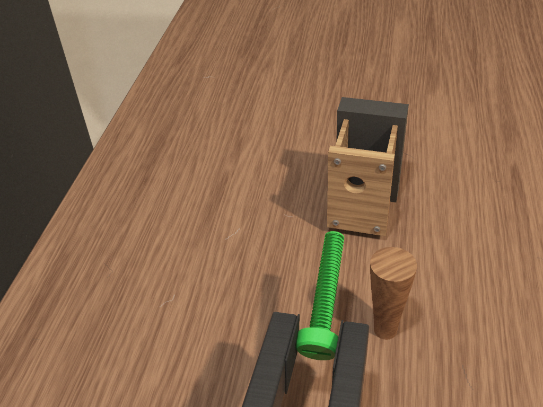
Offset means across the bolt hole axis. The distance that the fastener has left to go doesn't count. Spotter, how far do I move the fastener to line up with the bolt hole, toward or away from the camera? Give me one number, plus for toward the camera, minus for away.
-16.8 mm

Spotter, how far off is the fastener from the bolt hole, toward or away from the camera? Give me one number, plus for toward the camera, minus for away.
+16.8 mm

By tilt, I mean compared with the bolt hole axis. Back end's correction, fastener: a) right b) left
b

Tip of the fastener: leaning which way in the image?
Left

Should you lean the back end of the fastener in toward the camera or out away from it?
toward

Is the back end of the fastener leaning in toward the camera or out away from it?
away

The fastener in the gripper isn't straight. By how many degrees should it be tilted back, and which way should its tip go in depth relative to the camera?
11°, tip away from the camera
